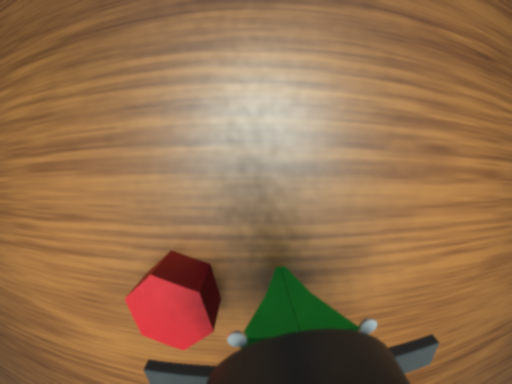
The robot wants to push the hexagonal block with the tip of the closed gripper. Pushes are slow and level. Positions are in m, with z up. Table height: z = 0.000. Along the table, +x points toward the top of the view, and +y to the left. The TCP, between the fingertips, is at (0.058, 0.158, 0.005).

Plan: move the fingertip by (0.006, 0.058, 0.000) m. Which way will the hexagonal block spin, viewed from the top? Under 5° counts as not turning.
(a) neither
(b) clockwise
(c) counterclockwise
c
